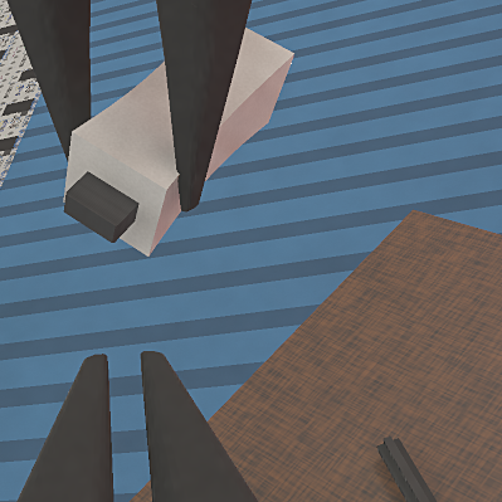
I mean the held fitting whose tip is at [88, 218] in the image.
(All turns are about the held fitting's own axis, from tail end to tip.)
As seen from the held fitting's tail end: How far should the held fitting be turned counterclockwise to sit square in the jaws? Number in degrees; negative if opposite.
-27
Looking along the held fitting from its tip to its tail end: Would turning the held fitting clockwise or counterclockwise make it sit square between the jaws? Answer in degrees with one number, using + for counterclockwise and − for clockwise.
27
